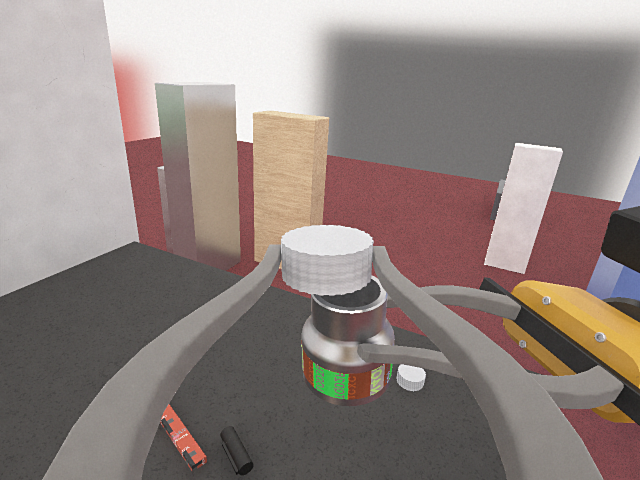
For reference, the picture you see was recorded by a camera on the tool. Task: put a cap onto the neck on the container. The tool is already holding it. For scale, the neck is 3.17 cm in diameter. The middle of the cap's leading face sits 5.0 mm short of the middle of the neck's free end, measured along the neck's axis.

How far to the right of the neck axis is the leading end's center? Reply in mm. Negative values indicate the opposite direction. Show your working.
Leading end at [326, 274], neck at [349, 288]
Gap along the axis ≈ 5.0 mm
Pushed straight on, it lands at [326, 285]
Its miss has a component of 22.6 px to the left
Scale that way ≈ 2.4 px/mm
Offset = 22.6 / 2.4 = 9.4 mm
So: -9.4

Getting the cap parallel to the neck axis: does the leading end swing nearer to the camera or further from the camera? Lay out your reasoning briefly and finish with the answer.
If it were straight, the cap would be seen about 59° from end-on
It's seen about 65° from end-on
Its back end leans 65 - 59 = 6° further from the camera, so its leading end points nearer to the camera
So: Further
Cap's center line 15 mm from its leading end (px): [327, 240]
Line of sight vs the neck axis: 57°
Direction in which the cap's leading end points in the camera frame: [-0.01, 0.94, 0.33]
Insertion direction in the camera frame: [0.01, 0.90, 0.43]
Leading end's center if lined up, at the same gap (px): [349, 278]
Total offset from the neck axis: 9.8 mm
